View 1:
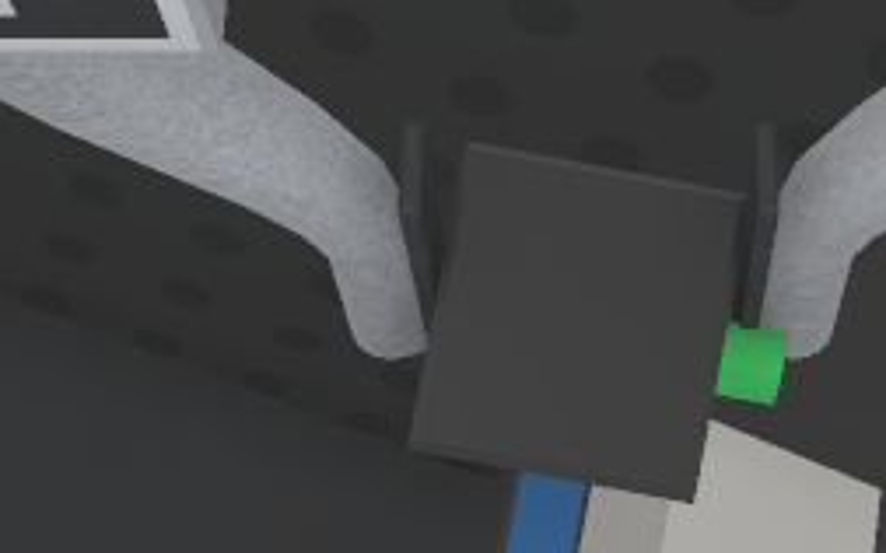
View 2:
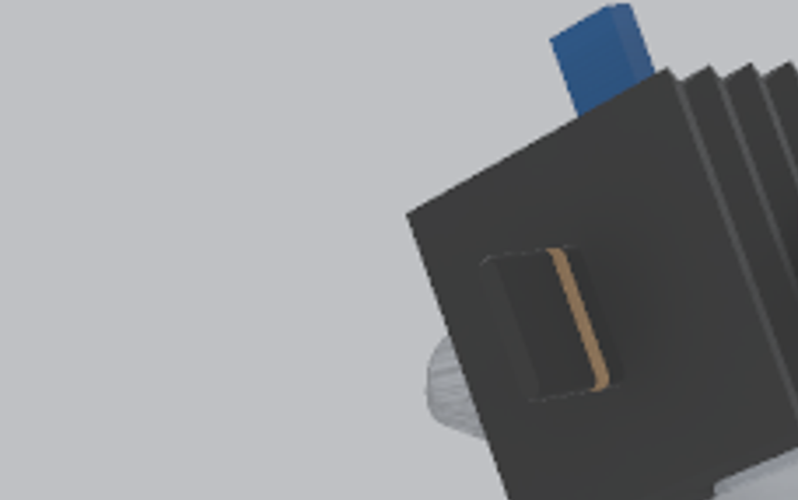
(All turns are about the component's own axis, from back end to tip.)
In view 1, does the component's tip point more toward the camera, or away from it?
away
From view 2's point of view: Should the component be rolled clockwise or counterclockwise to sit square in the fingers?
clockwise
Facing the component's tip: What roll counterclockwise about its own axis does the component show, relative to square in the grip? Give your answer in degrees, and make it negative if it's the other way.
10.8
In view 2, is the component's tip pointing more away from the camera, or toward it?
toward
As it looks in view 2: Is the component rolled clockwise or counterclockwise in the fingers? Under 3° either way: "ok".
counterclockwise
